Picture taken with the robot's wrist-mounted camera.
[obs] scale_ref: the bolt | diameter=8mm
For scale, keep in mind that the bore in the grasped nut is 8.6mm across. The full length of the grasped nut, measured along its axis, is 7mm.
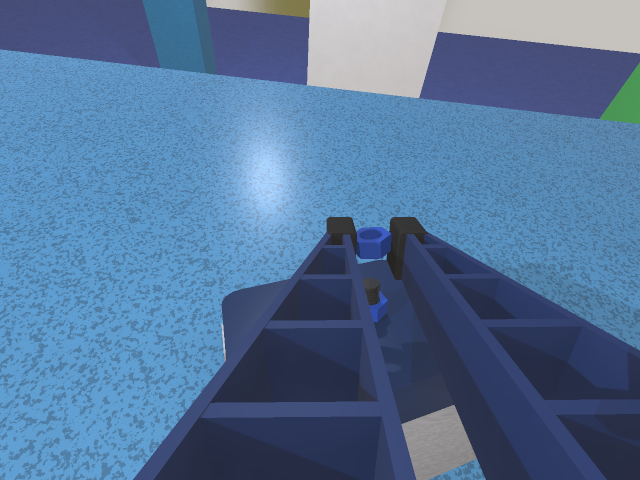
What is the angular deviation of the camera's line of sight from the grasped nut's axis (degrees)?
62°
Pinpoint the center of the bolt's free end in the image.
(370, 282)
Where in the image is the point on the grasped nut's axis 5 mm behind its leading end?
(371, 238)
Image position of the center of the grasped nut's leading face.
(372, 250)
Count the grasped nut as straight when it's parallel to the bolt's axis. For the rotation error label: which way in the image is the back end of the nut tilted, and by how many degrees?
Left, 6°
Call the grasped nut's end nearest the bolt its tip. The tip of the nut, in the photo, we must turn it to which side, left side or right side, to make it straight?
left
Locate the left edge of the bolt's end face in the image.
(360, 282)
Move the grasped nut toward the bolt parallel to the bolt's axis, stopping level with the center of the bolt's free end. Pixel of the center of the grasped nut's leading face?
(370, 285)
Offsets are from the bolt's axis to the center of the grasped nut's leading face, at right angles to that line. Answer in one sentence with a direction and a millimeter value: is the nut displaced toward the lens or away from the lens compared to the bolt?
It is displaced 2 mm toward the lens.
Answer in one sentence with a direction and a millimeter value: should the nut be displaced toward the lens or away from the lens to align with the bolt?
It should be displaced 2 mm away from the lens.
